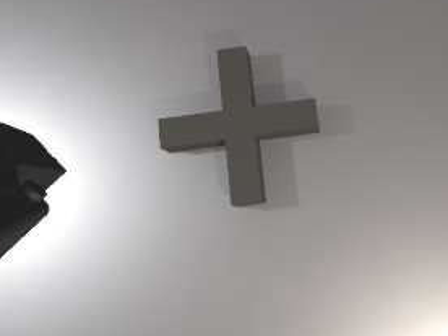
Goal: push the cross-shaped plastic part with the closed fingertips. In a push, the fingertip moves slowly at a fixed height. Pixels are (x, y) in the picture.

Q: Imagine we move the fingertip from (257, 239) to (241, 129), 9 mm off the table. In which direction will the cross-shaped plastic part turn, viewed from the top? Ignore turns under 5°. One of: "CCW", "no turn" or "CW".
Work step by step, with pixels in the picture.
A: In the picture, it goes mostly up.
The center of mass is at (241, 125).
The push's line passes through the center of mass.
Pushing up, through the center of mass, slides it with almost no turn.
Answer: no turn
